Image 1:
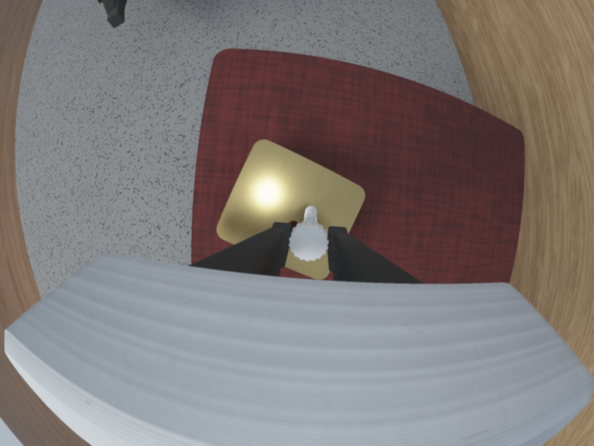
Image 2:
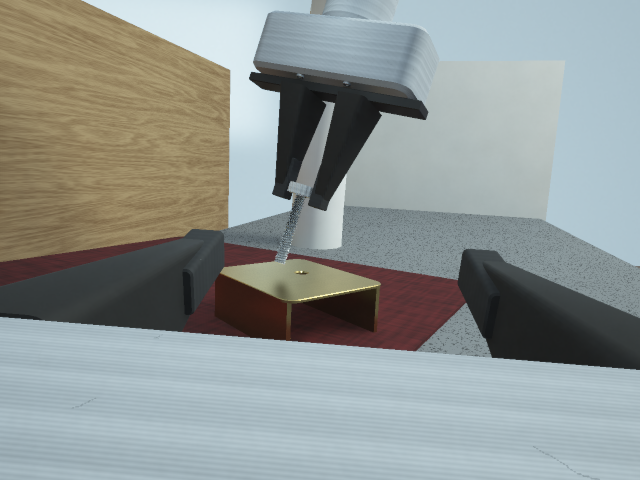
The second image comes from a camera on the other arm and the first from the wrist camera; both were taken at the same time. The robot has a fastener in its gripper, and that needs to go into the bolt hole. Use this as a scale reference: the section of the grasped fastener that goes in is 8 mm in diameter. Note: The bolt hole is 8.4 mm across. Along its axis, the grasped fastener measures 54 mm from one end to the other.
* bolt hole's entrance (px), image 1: [294, 227]
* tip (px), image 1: [311, 211]
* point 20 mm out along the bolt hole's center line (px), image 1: [297, 231]
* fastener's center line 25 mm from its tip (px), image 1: [310, 223]
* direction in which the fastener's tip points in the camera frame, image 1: [0.07, -0.34, 0.94]
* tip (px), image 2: [279, 262]
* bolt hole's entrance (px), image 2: [301, 272]
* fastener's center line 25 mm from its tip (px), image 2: [290, 227]
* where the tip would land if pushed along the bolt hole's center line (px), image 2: [279, 273]
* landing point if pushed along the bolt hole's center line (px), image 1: [309, 210]

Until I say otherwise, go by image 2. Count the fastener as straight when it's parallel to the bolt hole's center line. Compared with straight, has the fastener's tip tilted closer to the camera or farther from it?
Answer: Closer to the camera.

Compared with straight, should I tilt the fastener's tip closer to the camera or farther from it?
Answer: Farther from the camera.

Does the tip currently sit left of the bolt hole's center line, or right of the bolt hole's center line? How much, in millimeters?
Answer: 15.1 mm left

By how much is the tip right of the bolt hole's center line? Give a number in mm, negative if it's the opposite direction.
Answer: -15.1

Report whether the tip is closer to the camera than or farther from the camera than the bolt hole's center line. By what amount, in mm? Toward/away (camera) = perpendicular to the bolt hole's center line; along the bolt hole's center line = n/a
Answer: 5.4 mm closer

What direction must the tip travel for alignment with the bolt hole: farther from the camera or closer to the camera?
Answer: farther

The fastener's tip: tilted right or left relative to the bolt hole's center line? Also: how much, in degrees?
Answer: 16° left
